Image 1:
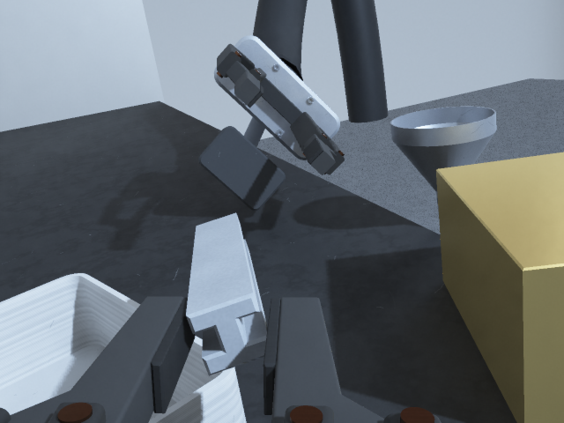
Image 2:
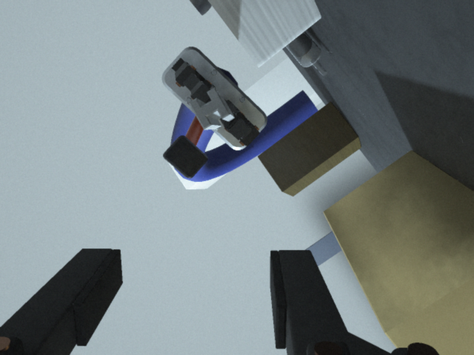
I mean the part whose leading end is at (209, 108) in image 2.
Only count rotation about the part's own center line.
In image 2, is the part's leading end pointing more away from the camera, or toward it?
Toward
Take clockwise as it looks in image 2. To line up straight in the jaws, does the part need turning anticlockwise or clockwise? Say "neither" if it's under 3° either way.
Anticlockwise
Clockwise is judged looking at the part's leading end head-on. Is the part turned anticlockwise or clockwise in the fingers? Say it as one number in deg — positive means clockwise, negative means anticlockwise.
+16.9
